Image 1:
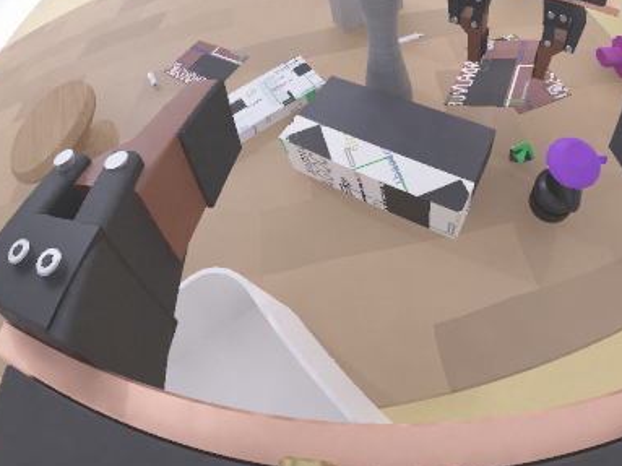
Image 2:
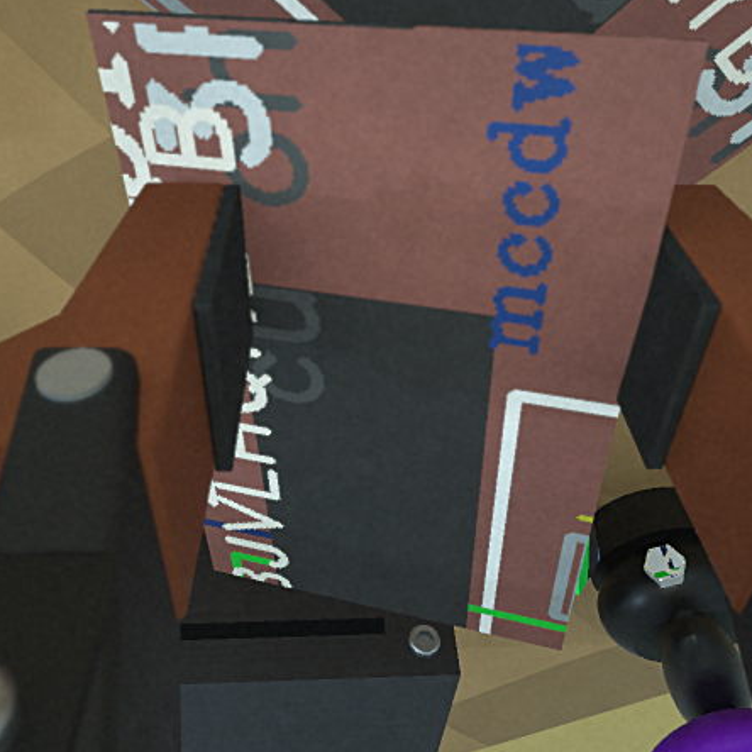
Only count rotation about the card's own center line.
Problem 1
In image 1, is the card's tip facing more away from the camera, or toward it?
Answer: Toward

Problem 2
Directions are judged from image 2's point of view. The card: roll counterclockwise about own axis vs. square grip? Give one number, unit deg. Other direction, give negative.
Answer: -16

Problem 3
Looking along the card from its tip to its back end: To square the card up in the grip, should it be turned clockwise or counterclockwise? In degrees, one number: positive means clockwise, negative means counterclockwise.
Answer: 16

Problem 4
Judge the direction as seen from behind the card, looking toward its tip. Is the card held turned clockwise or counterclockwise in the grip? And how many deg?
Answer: Clockwise, 16°
